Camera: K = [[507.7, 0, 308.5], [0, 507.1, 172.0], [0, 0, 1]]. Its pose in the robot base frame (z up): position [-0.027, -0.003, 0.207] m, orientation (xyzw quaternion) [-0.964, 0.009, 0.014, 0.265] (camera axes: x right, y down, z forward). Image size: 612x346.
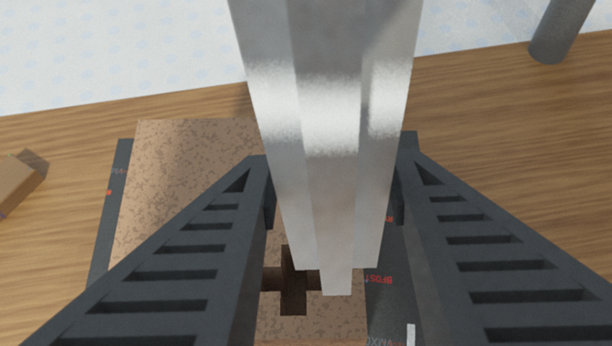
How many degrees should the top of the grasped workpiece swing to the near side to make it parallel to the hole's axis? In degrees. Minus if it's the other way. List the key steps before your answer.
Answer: If it were straight, the grasped workpiece would be seen about 21° from end-on
It's seen about 20° from end-on
Its top leans 21 - 20 = 1° to the near side, so its tip points to the far side
Final answer: -1

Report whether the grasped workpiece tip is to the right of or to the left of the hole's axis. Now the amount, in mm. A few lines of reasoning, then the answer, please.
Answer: Tip at (335, 257), hole at (293, 278)
Gap along the axis ≈ 11.5 mm
Pushed straight in, it lands at (334, 274)
Its miss has a component of 41.6 px right
Scale that way ≈ 3.96 px/mm
Offset = 41.6 / 3.96 = 10.5 mm
Final answer: right, 10.5 mm

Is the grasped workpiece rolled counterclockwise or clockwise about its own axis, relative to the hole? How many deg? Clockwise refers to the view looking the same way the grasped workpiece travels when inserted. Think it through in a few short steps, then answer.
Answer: Across its tip, its midline runs from (301, 258) to (369, 256)
Matched to the hole, that would run from (301, 258) to (369, 256)
So it's rolled about 0°
Final answer: 0°

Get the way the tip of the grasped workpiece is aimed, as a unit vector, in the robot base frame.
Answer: [0.03, 0.03, -1.00]

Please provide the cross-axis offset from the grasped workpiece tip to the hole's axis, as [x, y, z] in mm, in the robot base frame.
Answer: [-10.5, -0.9, 0.0]

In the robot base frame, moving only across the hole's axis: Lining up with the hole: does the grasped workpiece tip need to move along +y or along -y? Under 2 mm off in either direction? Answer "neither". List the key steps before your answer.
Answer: Move right ≈ -10.5 mm, along [1.00, 0.05, 0.00]
Move to the far side ≈ -0.4 mm, along [-0.05, 1.00, 0.00]
y: -10.5 × 0.05 + -0.4 × 1.0 = -0.9 mm
Final answer: neither

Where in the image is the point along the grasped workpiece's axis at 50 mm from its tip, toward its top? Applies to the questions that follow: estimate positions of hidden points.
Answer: (330, 142)

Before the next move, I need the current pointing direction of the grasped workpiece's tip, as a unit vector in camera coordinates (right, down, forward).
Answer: [0.06, 0.49, 0.87]

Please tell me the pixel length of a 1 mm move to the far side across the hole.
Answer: 3.8
